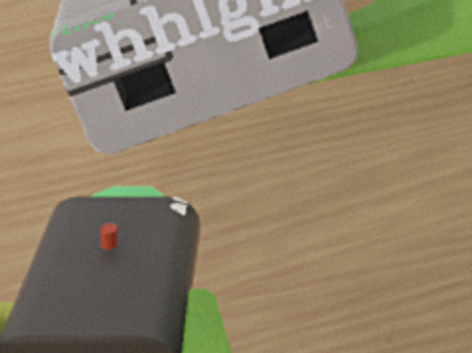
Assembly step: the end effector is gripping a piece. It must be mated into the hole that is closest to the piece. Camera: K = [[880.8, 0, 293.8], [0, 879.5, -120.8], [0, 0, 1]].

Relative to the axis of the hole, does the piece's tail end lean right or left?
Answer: Left

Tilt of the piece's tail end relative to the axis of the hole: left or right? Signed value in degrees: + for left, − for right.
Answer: 8

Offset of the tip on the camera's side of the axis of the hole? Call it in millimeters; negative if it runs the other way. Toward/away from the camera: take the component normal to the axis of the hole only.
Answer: 4

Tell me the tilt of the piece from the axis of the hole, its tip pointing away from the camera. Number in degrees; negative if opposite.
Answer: -2

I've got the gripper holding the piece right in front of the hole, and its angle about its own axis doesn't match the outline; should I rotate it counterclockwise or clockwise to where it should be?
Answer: Rotate it 18° counterclockwise.

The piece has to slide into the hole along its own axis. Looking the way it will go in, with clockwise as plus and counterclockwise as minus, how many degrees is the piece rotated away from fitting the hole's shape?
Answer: +18°

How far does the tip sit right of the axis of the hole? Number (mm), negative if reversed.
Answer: -1

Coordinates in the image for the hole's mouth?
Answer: (144,86)

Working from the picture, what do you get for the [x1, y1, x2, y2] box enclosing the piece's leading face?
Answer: [114, 186, 152, 208]

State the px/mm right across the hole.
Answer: 4.9

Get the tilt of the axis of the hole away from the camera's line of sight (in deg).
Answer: 26 degrees

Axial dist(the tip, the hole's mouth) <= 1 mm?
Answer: No

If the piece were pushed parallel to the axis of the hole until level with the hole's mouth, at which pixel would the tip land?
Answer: (139,70)

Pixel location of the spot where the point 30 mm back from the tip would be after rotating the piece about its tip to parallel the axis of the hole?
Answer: (127,334)
